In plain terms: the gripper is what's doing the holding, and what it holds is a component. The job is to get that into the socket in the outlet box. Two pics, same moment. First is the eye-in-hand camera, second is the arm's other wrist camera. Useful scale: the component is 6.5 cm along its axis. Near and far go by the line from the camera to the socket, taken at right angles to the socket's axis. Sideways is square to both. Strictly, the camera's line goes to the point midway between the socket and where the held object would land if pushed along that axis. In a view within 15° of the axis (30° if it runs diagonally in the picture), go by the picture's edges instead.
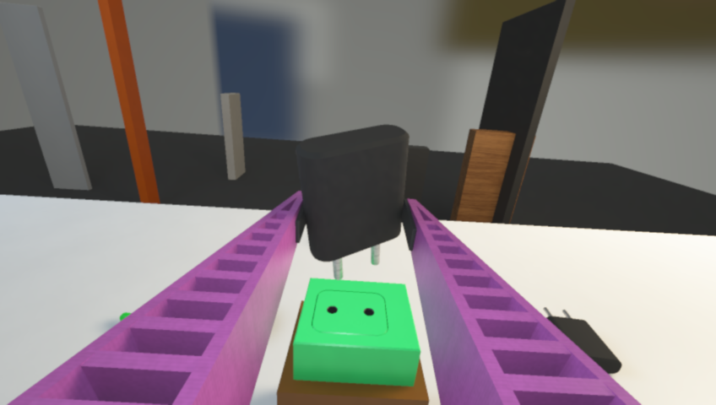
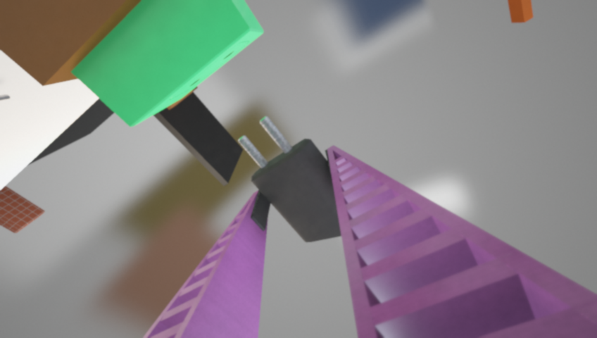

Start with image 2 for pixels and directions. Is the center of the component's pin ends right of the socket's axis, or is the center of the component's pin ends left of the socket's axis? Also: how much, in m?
left, 0.0027 m
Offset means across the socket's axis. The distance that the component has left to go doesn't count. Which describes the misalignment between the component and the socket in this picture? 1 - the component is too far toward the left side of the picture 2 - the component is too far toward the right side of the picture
1
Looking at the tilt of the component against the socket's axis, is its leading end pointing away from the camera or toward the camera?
away
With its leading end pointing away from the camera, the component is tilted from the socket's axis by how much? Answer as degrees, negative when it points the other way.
13
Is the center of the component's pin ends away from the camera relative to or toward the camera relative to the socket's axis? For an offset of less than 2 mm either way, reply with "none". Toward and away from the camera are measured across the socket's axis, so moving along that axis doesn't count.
toward
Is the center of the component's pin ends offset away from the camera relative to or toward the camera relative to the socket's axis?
toward
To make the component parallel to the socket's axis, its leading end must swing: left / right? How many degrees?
right, 1°
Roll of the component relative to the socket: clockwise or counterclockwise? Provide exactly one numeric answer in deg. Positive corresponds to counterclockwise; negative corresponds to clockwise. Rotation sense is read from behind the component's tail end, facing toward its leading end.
27
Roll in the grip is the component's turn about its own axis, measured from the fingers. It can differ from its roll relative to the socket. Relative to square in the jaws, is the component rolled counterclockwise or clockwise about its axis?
counterclockwise
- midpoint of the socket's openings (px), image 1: x=350, y=310
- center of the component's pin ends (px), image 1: x=357, y=269
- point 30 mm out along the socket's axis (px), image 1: x=354, y=261
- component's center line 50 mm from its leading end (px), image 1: x=355, y=175
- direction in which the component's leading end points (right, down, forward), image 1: [0.01, 0.84, 0.54]
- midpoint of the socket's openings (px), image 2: x=211, y=69
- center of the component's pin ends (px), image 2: x=251, y=128
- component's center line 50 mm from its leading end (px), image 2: x=317, y=207
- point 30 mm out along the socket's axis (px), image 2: x=256, y=125
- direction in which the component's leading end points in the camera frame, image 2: [-0.62, -0.76, -0.22]
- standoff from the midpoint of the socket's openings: 0.0288 m
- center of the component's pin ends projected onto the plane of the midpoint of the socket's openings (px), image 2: x=205, y=72
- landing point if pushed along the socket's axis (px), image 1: x=353, y=317
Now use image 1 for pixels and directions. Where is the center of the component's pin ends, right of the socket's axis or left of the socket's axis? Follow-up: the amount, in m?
right, 0.0015 m
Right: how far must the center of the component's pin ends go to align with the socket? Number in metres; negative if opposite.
-0.0015
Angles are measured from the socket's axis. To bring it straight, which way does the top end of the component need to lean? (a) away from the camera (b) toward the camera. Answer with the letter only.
a
